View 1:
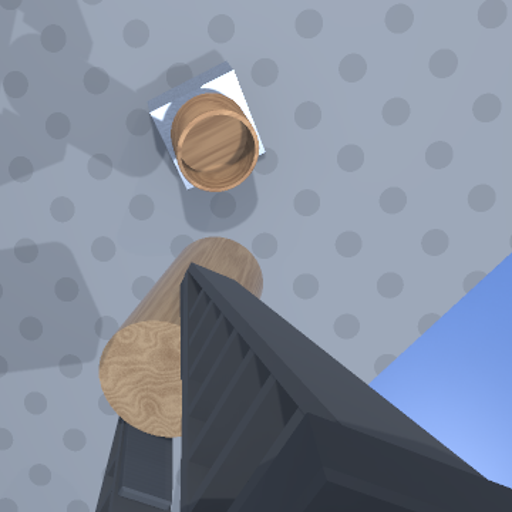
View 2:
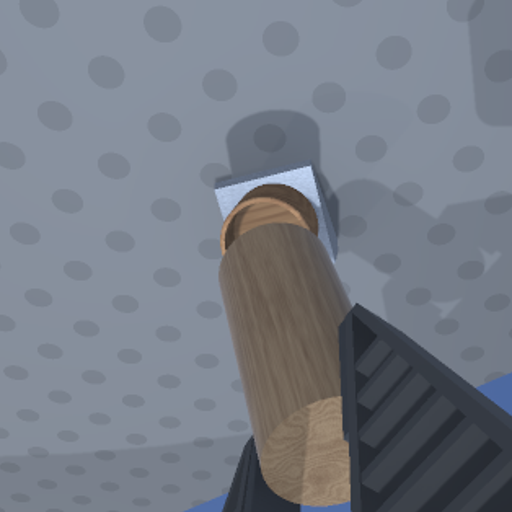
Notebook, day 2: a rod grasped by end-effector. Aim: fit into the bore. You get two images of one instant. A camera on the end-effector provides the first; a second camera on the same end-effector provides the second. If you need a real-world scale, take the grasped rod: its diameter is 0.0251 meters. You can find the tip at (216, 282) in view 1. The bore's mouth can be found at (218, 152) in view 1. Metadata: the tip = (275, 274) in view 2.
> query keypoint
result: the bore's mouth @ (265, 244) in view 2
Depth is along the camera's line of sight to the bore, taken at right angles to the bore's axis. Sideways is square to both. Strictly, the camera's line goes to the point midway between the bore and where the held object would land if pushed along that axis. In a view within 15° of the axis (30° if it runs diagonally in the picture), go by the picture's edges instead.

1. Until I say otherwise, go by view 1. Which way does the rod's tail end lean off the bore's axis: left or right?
left

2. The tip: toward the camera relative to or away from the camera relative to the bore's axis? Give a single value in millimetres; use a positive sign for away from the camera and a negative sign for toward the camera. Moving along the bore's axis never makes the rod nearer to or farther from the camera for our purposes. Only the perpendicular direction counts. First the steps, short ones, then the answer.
View 1: tip at (216, 282), bore at (218, 152)
View 2: tip at (275, 274), bore at (265, 244)
Let g be the gap along the axis, d the offset away from view 1's camera, and s the offset to the right in view 1
s ≈ -14.0 mm
In view 1 it looks 30.1 mm out along the axis: 0.36 g + 0.93 d + 0.08 s = 30.1
In view 2 it looks 4.6 mm out along the axis: 0.31 g - 0.72 d + 0.62 s = 4.6
Solving: g = 63.6 mm, d = 8.9 mm
Answer: 8.9

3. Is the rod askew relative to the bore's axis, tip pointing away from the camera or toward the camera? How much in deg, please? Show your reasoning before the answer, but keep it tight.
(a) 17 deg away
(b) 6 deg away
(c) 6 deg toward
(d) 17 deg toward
Tip at (216, 282)
50 mm back along its center line: (170, 364)
If it were straight, that would be at (253, 403)
The difference has a component of 54.0 px toward the camera
At about 3.78 px/mm, that's 54.0 / 3.78 = 14.3 mm
Its tail end leans asin(14.3 / 50) = 17° that way, so its tip points away from the camera
Answer: a
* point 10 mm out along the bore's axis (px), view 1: (223, 163)
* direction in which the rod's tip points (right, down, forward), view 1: [0.24, -0.41, 0.88]
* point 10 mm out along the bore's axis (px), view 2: (260, 253)
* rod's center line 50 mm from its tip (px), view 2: (325, 424)
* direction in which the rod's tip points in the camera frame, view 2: [-0.22, -0.63, 0.74]
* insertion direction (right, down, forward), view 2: [0.09, -0.44, 0.89]
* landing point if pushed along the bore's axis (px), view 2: (305, 208)
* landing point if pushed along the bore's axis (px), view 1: (188, 190)
